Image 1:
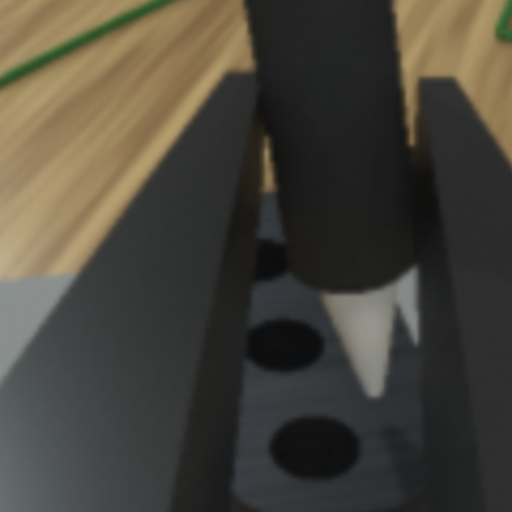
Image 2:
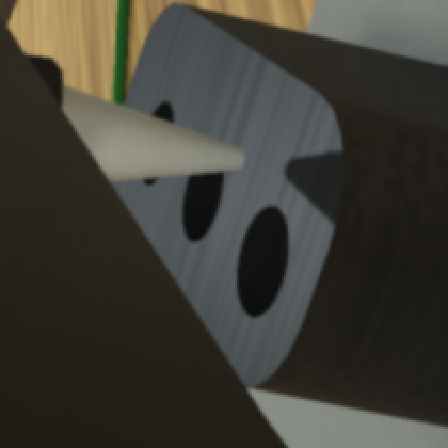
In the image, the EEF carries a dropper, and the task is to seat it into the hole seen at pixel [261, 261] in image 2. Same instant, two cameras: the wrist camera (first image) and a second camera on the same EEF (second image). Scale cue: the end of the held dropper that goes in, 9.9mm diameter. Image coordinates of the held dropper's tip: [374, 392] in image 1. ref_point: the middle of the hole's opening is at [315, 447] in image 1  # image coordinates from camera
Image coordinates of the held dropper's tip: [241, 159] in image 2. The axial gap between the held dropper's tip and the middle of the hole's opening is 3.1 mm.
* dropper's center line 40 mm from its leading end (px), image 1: [328, 70]
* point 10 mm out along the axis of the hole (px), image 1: [316, 383]
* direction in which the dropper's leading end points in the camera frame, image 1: [0.13, 0.90, 0.41]
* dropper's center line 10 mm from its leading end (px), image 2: [134, 145]
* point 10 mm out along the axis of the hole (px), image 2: [158, 239]
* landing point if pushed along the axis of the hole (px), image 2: [272, 166]
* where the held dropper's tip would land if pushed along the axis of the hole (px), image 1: [373, 411]
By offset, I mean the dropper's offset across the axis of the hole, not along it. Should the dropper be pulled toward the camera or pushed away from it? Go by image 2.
pulled
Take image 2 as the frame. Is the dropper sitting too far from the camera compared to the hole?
Yes
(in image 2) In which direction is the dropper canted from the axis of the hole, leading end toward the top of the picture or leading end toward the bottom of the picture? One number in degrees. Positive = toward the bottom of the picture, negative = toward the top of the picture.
-5
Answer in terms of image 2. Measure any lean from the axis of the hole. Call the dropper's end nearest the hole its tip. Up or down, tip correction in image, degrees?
Down 5°
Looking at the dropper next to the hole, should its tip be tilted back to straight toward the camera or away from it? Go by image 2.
Its tip should be tilted back away from the camera.
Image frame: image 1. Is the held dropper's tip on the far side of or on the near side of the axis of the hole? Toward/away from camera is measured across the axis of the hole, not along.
far side
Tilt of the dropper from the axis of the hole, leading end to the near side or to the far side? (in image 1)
near side
